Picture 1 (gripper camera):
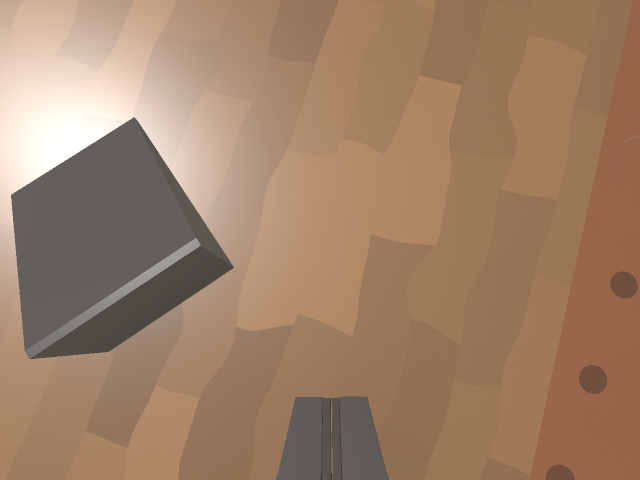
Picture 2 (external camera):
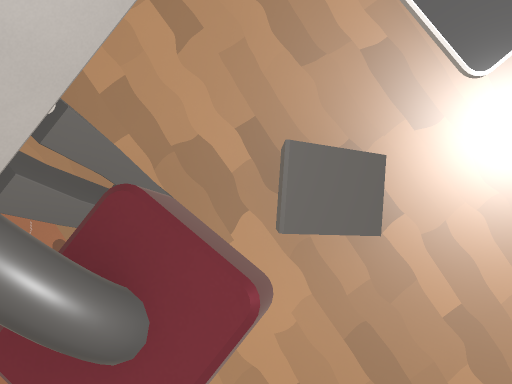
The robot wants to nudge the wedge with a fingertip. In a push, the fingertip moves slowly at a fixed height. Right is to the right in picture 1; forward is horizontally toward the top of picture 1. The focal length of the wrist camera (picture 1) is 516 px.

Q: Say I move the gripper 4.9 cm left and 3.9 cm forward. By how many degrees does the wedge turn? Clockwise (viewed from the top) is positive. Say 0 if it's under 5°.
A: 0
